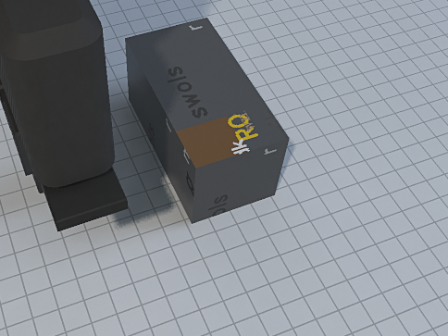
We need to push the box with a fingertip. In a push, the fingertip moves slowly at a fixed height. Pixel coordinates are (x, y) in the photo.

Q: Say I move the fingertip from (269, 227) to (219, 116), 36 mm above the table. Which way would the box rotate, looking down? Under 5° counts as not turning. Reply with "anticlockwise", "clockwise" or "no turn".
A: no turn
